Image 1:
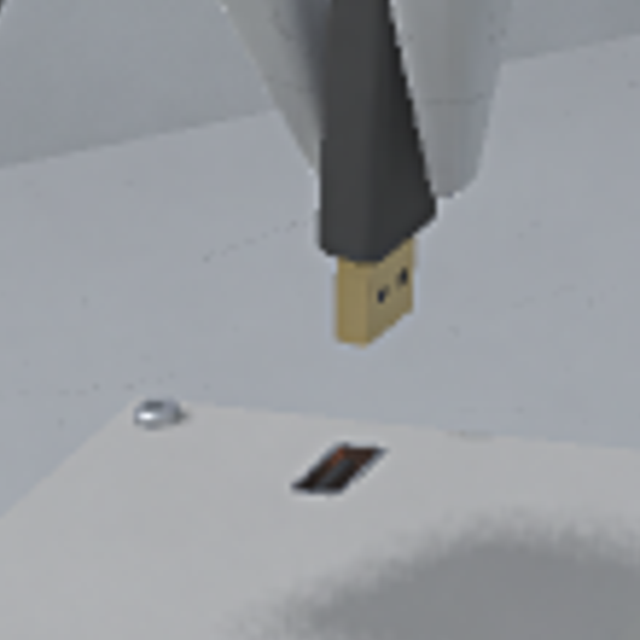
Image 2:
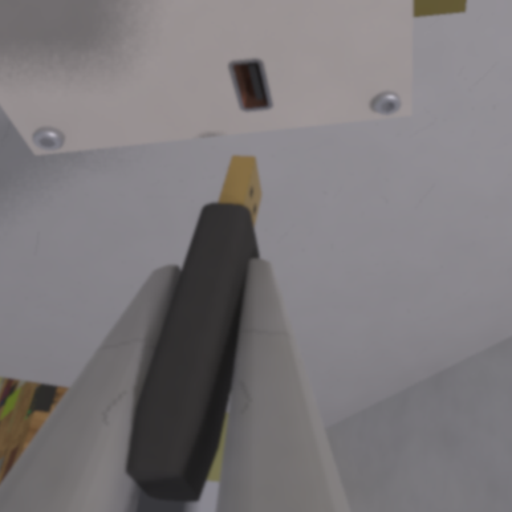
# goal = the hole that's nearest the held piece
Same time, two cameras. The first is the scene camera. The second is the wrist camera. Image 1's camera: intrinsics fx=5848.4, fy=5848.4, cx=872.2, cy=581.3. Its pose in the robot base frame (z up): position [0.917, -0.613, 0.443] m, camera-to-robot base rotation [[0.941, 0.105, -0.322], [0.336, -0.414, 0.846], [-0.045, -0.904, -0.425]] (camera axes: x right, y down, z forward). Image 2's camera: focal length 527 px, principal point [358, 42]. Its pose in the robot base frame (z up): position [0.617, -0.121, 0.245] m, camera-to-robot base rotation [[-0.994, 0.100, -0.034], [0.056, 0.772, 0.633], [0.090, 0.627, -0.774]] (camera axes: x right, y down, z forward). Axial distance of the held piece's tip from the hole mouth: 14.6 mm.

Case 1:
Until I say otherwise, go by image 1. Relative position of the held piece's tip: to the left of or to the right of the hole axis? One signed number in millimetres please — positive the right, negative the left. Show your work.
Tip at [373, 325], hole at [338, 469]
Gap along the axis ≈ 14.6 mm
Pushed straight in, it lands at [383, 438]
Its miss has a component of 47.4 px to the right
Scale that way ≈ 8.5 px/mm
Offset = 47.4 / 8.5 = 5.6 mm
=> 5.6
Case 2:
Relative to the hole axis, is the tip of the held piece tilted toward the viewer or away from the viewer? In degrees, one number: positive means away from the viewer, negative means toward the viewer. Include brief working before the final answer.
If it were straight, the held piece would be seen about 68° from end-on
It's seen about 63° from end-on
Its back end leans 68 - 63 = 5° toward the viewer, so its tip points away from the viewer
=> 5
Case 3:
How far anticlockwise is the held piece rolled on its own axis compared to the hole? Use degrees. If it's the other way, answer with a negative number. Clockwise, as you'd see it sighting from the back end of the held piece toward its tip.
-4
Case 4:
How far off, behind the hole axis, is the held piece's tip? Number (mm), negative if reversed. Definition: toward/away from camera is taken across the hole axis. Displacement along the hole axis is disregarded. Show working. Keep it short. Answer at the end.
Image 1: tip at [373, 325], hole at [338, 469]
Image 2: tip at [247, 175], hole at [251, 86]
Let g be the gap along the axis, d the offset away from image 1's camera, and s the offset to the right in image 1
s ≈ 5.6 mm
In image 1 it looks 16.5 mm out along the axis: 0.92 g + 0.4 d = 16.5
In image 2 it looks 1.0 mm across the axis (right is positive): 0.65 d - 0.76 s = 1.0
Solving: g = 14.4 mm, d = 8.1 mm
=> 8.1
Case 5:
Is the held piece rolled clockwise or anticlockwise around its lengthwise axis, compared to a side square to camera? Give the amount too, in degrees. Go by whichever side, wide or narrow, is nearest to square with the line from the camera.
clockwise, 26°
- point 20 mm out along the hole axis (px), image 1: [323, 312]
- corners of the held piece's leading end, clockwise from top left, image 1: [332, 340], [379, 301], [413, 310], [366, 349]
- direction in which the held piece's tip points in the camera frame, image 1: [-0.08, 0.87, 0.48]
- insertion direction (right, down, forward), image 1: [0.04, 0.90, 0.43]
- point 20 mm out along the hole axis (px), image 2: [243, 165]
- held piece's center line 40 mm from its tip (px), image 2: [182, 419]
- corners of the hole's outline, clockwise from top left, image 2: [231, 64], [258, 61], [269, 106], [244, 109]
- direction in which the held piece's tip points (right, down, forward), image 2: [0.05, -0.62, 0.78]
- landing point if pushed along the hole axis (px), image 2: [252, 119]
